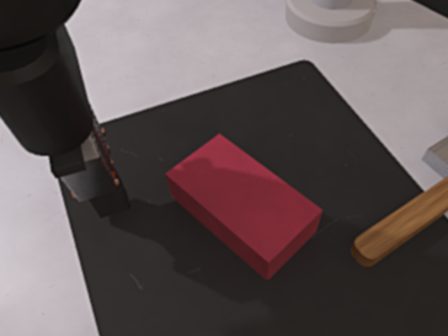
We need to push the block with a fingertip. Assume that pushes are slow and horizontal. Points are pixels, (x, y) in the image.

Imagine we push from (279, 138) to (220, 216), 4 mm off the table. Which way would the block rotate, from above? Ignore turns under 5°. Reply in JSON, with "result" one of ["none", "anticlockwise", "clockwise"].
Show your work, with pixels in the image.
In the image, it goes mostly down.
The center of mass is at (242, 203). Projected to the push's height, it's at (242, 211).
The push's line passes left of the center of mass.
Pushing down, left of the center of mass, turns it counterclockwise.
Answer: {"result": "anticlockwise"}
